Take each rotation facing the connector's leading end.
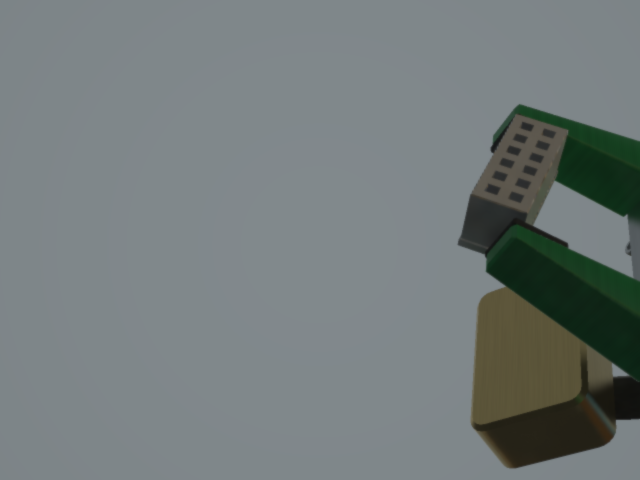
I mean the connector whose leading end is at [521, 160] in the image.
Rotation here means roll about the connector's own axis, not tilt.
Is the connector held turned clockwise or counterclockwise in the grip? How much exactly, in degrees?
clockwise, 16 deg
